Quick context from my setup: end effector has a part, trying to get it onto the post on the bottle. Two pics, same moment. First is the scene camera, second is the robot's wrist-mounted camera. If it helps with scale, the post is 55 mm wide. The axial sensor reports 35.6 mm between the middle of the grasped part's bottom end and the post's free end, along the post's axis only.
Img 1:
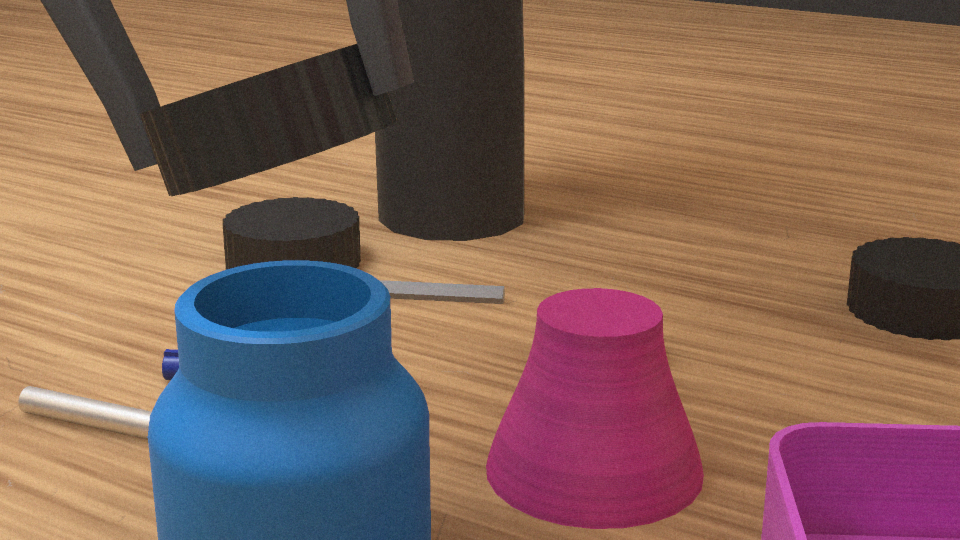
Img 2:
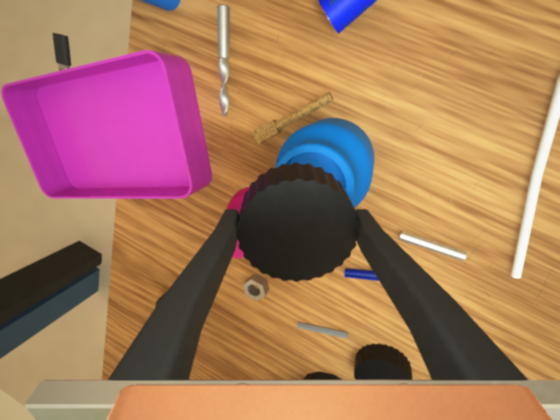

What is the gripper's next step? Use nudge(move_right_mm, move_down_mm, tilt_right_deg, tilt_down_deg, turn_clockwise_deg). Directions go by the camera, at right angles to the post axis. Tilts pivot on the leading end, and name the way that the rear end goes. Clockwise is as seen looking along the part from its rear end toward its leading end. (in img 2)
nudge(0.5, -5.0, -19, -7, 0)
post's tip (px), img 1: (283, 296)
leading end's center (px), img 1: (284, 157)
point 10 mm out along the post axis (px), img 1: (281, 260)
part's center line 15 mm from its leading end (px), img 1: (264, 100)
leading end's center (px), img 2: (295, 214)
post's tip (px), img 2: (311, 186)
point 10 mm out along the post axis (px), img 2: (307, 191)
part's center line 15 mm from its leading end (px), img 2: (296, 229)
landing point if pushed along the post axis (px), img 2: (310, 193)
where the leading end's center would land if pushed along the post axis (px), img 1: (291, 289)
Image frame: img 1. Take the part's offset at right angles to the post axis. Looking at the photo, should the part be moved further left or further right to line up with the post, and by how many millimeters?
Further left, 2.2 mm
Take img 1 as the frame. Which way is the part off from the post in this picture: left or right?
right
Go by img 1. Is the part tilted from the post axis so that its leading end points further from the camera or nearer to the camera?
nearer
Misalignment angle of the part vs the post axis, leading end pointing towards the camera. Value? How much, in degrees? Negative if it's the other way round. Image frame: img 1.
13
